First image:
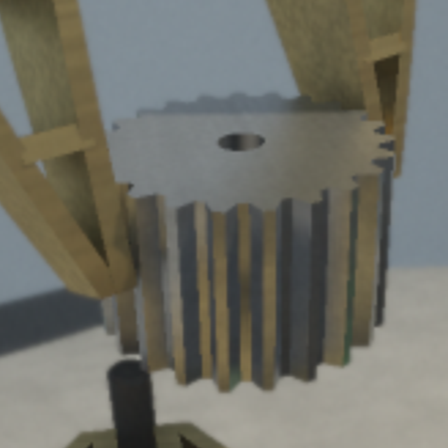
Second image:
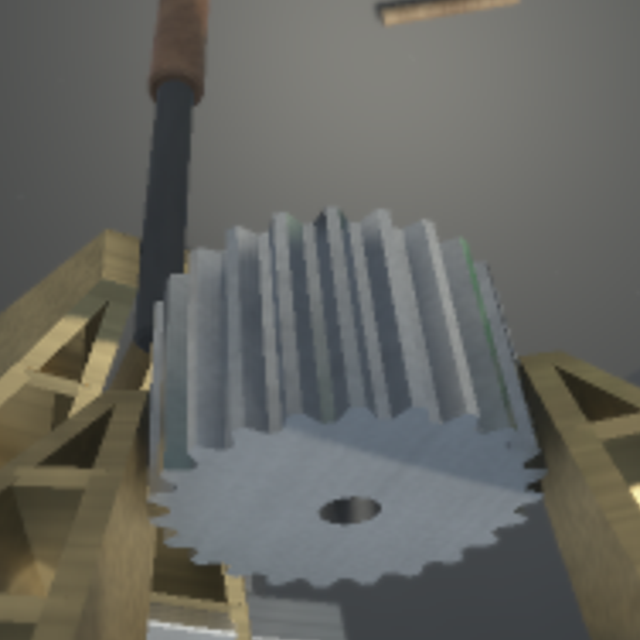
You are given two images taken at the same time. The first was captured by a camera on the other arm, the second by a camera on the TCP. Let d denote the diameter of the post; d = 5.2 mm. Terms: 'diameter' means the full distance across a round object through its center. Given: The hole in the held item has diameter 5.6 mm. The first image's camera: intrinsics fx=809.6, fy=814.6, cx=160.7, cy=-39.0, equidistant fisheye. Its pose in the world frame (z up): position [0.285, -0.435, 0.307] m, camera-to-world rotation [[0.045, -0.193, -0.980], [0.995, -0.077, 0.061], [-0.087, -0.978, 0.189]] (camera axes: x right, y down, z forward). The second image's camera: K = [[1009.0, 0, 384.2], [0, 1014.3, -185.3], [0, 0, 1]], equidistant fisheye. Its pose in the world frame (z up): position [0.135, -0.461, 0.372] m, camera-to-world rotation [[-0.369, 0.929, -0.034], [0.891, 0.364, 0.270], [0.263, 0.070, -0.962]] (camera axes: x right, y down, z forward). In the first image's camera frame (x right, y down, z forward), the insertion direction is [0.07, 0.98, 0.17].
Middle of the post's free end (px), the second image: (157, 344)
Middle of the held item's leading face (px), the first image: (244, 304)
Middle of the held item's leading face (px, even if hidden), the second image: (327, 324)
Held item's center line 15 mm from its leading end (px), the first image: (242, 200)
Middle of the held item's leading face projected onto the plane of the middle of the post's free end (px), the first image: (244, 306)
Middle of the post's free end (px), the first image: (128, 368)
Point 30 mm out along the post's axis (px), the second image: (147, 597)
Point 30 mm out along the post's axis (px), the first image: (104, 131)
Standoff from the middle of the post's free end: 0 mm
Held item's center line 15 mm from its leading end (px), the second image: (341, 443)
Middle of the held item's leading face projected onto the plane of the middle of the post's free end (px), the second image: (326, 321)
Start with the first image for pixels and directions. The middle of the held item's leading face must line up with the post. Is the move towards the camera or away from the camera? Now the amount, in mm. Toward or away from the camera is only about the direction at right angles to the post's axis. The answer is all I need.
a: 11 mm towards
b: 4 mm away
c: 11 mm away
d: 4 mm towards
a
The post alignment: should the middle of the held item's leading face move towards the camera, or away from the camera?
Towards
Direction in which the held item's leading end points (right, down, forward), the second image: [-0.13, -0.39, 0.91]
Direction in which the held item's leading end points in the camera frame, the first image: [0.06, 0.99, 0.16]
